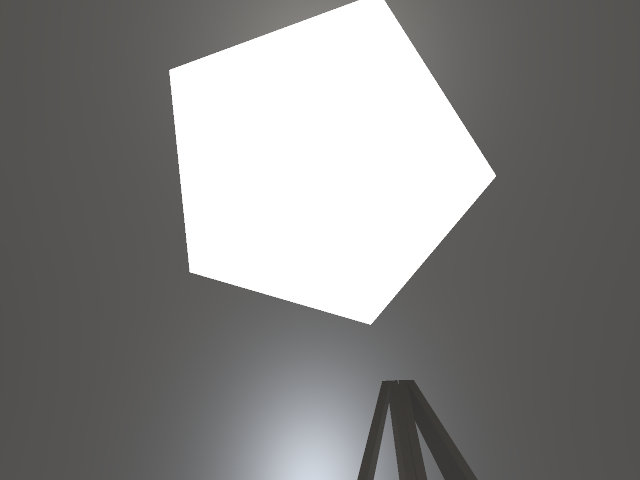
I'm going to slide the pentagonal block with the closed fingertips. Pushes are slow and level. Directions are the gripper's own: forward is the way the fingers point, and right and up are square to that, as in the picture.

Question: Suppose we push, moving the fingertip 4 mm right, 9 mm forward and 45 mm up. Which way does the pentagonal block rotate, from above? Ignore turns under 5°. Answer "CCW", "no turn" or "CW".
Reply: CCW
